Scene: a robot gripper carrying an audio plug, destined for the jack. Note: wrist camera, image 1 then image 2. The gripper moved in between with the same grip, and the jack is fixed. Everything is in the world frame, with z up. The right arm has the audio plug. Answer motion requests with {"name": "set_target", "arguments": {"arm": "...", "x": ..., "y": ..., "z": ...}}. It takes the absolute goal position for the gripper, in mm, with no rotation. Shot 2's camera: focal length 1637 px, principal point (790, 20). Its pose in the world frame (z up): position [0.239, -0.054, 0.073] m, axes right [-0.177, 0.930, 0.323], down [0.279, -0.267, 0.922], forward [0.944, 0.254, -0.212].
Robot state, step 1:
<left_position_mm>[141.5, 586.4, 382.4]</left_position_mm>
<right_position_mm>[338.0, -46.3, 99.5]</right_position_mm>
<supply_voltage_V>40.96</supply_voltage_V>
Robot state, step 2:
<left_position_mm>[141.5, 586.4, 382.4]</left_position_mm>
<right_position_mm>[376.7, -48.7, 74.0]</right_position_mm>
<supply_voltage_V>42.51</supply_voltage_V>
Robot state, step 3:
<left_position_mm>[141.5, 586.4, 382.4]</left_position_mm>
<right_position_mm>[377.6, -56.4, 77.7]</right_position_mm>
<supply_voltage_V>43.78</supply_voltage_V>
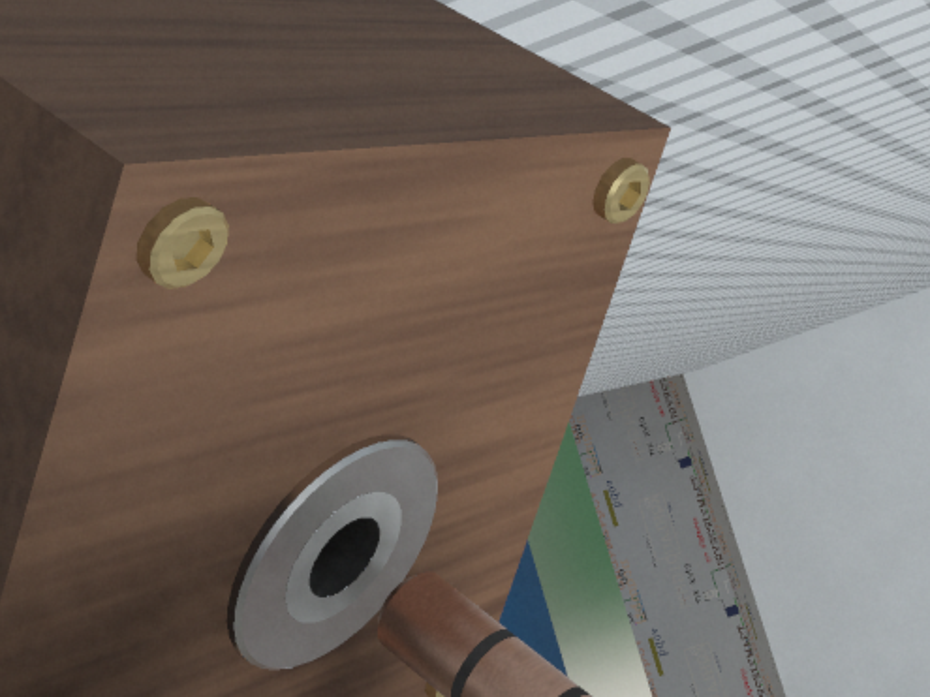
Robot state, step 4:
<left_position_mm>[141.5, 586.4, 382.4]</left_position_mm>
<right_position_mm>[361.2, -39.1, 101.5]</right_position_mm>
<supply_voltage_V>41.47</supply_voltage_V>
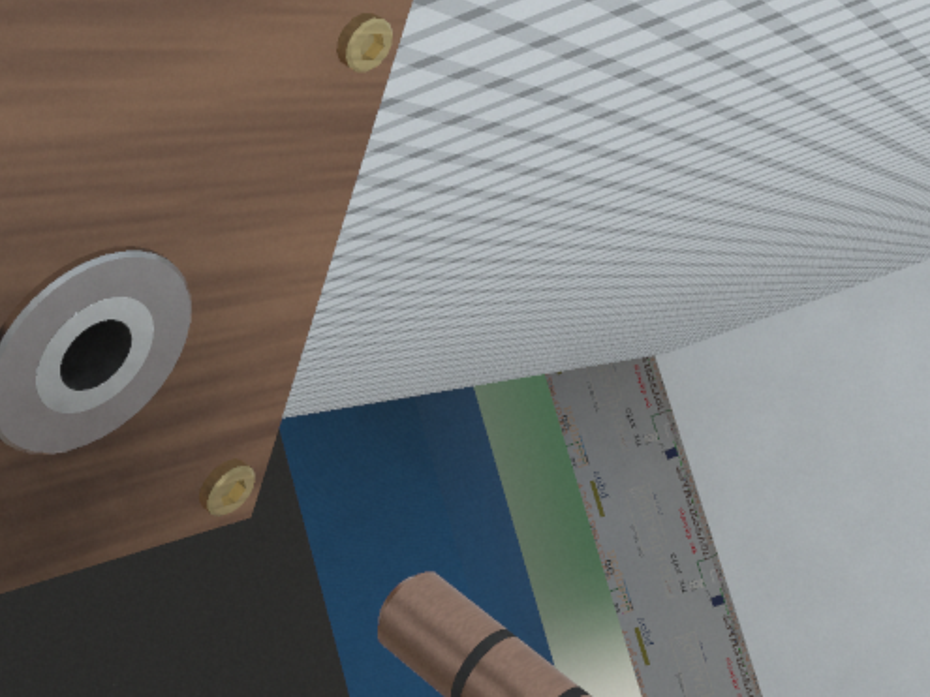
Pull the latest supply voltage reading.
41.47 V

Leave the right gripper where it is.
{"name": "set_target", "arguments": {"arm": "right", "x": 361.2, "y": -39.1, "z": 101.5}}

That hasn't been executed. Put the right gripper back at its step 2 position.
{"name": "set_target", "arguments": {"arm": "right", "x": 376.7, "y": -48.7, "z": 74.0}}
